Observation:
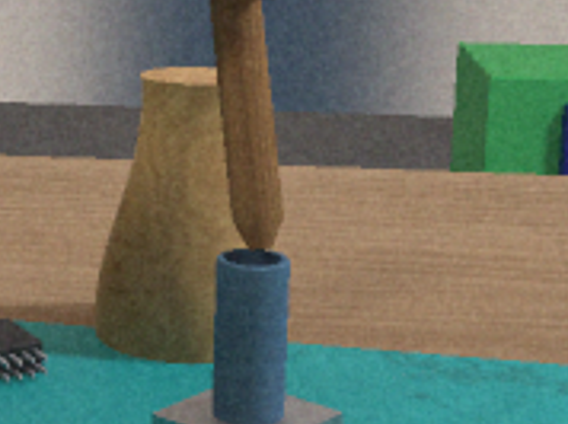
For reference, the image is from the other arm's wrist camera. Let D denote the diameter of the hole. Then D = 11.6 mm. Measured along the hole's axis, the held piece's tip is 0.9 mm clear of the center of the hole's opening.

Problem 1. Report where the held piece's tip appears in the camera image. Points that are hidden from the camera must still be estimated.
[261, 249]
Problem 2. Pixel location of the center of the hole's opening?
[253, 257]
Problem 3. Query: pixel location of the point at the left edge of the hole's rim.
[223, 256]
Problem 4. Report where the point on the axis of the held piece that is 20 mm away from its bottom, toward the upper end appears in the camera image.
[250, 148]
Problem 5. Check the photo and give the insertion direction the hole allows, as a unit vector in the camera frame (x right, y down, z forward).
[-0.02, 0.98, 0.19]
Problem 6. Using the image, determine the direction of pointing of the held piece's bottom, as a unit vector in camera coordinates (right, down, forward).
[0.09, 0.99, -0.14]
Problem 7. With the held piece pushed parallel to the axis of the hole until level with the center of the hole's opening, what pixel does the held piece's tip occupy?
[260, 253]
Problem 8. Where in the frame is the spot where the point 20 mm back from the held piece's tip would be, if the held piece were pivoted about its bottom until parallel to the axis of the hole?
[264, 149]
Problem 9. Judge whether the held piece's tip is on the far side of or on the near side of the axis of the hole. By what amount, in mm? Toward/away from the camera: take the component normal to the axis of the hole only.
Can't tell exactly from this view: somewhere between 0.0 mm and 10.0 mm to the far side. A closer look or another angle would help.
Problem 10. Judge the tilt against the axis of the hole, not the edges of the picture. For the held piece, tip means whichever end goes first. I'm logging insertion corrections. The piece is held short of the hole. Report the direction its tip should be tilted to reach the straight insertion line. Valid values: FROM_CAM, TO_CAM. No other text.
FROM_CAM
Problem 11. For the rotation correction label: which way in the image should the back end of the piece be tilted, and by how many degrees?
Right, 8°
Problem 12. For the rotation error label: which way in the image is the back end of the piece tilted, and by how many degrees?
Left, 8°
